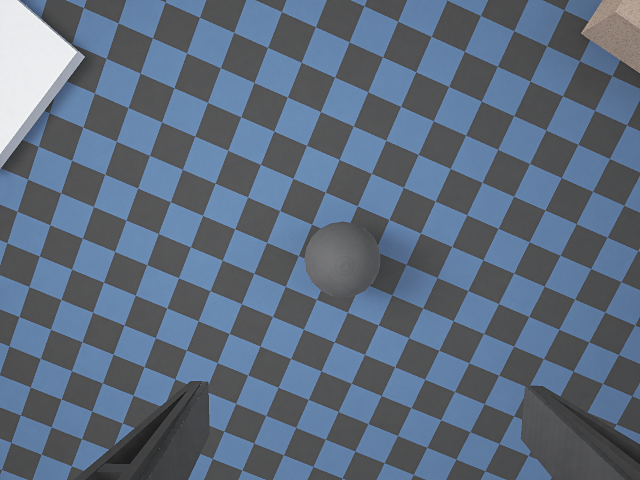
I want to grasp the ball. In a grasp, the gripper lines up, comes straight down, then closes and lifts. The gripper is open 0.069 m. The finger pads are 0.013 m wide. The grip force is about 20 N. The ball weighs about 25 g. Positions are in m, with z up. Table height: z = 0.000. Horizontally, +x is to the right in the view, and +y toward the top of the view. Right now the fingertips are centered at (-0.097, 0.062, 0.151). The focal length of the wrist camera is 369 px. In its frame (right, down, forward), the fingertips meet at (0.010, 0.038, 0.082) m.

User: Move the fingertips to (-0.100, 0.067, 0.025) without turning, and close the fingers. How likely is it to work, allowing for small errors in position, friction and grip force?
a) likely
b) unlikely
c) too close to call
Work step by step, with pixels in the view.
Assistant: Open fingertips: (273, 270) and (397, 271)
Their height above the table: 0.025 m
Way in: clear.
The fingers overlap it by 0.018 m from their tips.
Width at the pads: 0.041 m
Once gripped, the pads press on it about 10° from head-on.
Weight: about 25 g
Center of mass: (342, 259), 0.006 m horizontally from the middle of where it's gripped
The pads can hold that.
Answer: a

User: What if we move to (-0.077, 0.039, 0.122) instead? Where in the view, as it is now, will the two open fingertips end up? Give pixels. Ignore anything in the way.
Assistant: (305, 423) and (532, 426)

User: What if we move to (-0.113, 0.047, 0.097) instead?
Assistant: (213, 362) and (398, 365)
